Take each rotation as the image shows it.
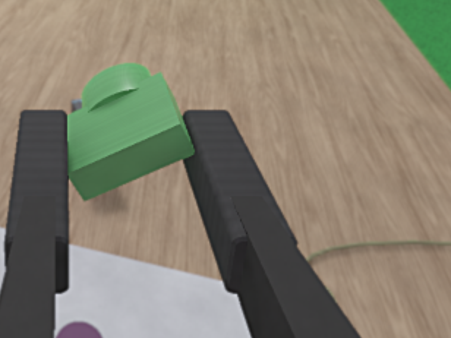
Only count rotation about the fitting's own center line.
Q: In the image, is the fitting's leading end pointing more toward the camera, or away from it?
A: Away

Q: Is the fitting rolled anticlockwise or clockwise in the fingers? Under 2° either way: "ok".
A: Anticlockwise

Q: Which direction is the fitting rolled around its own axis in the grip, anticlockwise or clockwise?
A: Anticlockwise
